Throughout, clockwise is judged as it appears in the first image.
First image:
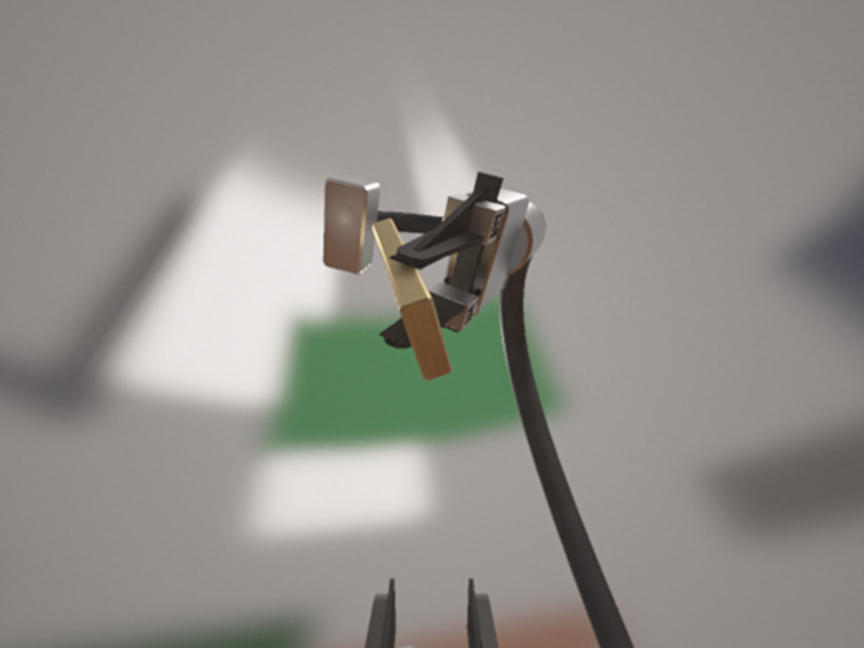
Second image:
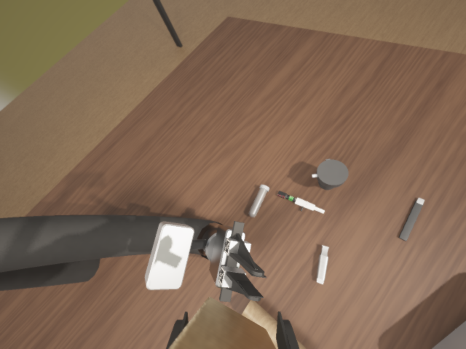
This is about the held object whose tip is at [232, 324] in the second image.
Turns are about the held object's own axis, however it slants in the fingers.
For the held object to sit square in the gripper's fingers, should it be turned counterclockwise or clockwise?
Clockwise
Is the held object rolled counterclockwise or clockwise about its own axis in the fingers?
Counterclockwise
